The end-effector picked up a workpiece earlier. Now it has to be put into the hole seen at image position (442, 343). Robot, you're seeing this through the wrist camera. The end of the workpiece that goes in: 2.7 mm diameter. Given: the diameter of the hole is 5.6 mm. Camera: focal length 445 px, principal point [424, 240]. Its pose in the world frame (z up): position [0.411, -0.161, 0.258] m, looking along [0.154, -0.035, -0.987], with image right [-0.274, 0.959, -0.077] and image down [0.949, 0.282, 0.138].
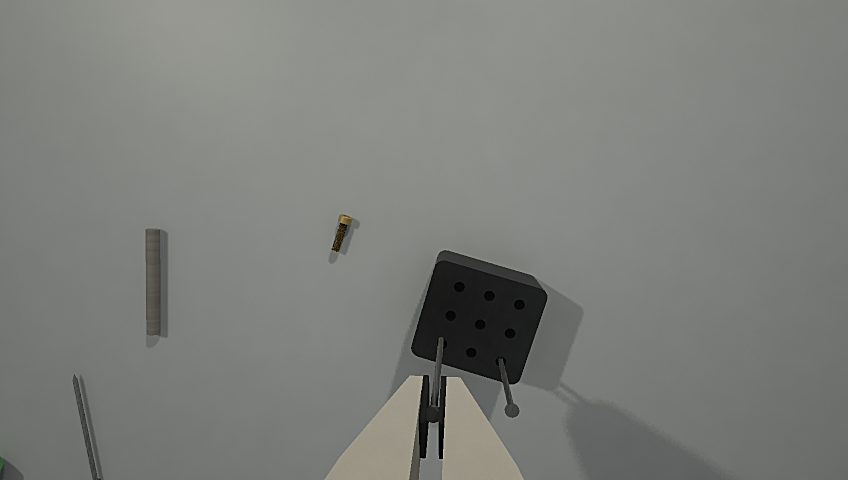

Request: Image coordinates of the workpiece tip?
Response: [441, 337]

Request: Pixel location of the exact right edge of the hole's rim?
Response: [447, 344]

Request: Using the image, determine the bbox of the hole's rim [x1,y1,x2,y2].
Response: [436, 338, 447, 348]

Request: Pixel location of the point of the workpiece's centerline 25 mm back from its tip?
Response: [439, 356]

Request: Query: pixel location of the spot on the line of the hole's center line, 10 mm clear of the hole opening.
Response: [441, 351]

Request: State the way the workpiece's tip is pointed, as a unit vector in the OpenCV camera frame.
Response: [0.08, -0.13, 0.99]

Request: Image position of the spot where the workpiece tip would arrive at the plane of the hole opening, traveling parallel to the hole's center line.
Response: [441, 333]

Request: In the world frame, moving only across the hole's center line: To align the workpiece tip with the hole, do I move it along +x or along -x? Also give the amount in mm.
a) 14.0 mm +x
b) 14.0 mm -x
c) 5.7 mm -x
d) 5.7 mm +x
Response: d

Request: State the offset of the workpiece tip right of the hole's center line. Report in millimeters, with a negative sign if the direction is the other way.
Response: -0.6

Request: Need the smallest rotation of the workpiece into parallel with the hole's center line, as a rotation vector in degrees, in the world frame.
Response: [0, 0, 0]

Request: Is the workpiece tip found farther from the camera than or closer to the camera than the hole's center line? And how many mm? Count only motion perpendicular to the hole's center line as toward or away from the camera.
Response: 5.9 mm closer

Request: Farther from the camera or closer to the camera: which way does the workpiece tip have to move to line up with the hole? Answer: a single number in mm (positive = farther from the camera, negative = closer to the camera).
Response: 5.9

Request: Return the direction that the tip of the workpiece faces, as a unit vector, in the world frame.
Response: [0.01, 0.00, -1.00]

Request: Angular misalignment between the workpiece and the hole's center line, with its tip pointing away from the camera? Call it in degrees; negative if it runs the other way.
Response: 0

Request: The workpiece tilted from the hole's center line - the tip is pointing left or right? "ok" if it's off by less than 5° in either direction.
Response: ok
